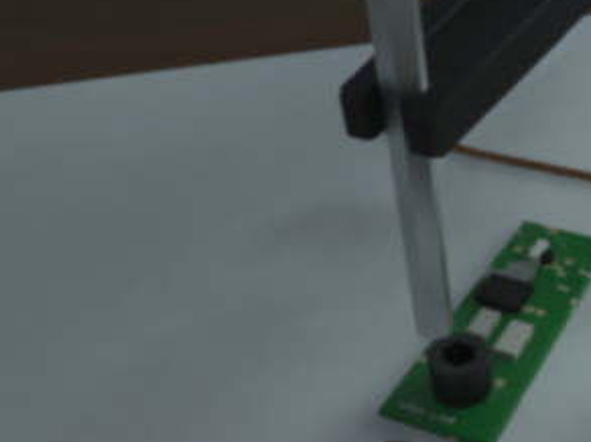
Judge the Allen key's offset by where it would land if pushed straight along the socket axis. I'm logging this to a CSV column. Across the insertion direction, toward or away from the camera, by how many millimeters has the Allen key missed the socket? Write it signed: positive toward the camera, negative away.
4.8
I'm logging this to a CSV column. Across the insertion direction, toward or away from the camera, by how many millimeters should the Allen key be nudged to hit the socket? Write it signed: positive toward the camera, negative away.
-4.8
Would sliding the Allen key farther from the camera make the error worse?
No
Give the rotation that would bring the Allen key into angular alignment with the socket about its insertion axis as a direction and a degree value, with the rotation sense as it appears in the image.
anticlockwise 13 deg
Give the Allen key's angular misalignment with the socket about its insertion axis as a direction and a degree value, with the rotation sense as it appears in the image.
clockwise 13 deg
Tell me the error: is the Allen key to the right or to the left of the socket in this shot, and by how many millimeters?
To the left, 3.7 millimeters
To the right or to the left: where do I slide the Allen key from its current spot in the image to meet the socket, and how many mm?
To the right, 3.7 mm
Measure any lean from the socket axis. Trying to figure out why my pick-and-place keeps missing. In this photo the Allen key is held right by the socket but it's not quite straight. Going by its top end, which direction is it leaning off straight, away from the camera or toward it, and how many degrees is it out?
Away from the camera, 6°
